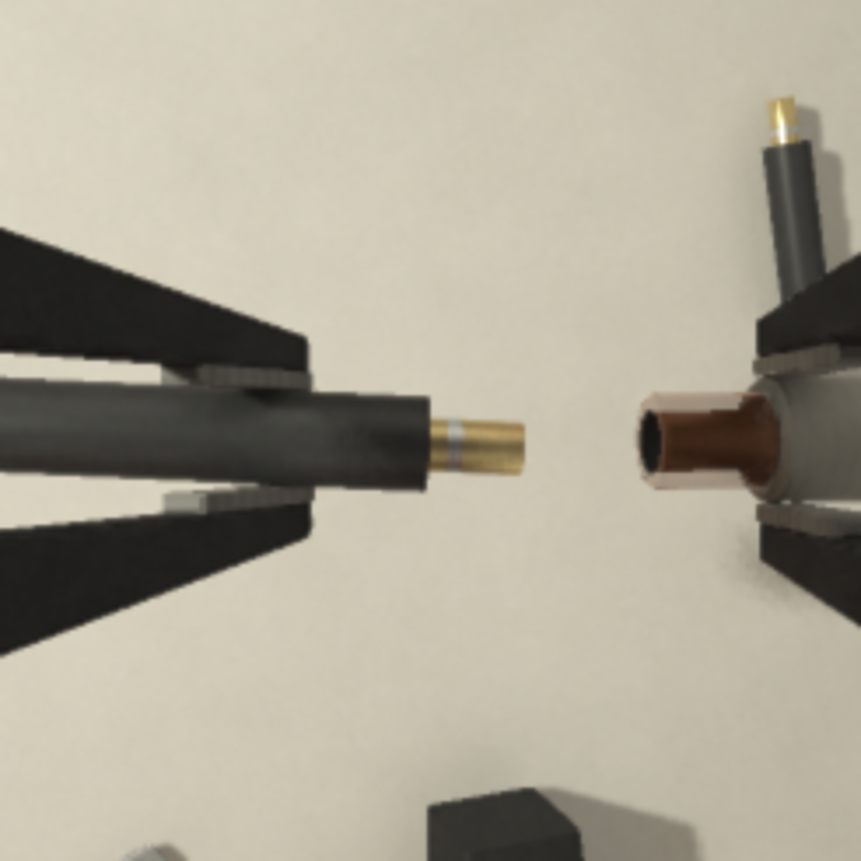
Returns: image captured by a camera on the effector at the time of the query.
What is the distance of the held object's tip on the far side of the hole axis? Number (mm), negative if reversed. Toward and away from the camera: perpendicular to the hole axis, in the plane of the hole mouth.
+6.3
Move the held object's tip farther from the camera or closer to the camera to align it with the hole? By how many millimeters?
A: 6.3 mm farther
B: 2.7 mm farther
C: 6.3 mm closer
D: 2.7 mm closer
C
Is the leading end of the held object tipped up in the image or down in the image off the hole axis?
Down
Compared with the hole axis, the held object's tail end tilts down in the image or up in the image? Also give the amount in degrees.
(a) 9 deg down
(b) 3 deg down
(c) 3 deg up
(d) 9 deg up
c
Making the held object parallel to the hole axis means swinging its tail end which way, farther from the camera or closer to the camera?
Closer
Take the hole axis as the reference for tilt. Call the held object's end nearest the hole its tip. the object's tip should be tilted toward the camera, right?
no
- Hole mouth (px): [650, 441]
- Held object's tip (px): [521, 448]
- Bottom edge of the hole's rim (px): [650, 472]
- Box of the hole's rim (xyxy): [639, 411, 660, 472]
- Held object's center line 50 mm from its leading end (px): [24, 426]
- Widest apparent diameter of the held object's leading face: 54 px
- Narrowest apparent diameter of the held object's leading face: 8 px
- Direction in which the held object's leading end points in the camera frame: [1.00, 0.05, -0.02]
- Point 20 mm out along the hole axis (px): [442, 444]
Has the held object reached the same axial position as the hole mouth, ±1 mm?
No
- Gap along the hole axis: 11.0 mm
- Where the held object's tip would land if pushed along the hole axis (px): [628, 447]
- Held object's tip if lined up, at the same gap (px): [536, 443]
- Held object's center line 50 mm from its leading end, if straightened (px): [15, 455]
